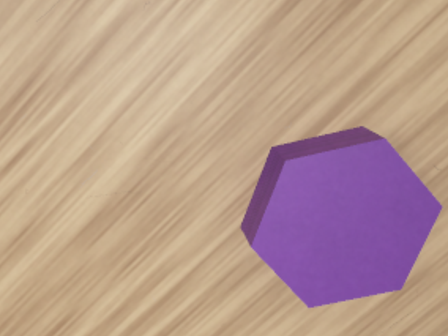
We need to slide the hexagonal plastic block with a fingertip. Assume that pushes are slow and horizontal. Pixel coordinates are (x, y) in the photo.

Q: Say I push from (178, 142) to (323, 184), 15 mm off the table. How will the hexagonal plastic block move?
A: It slides, and turns clockwise by about 15° (seen from above).
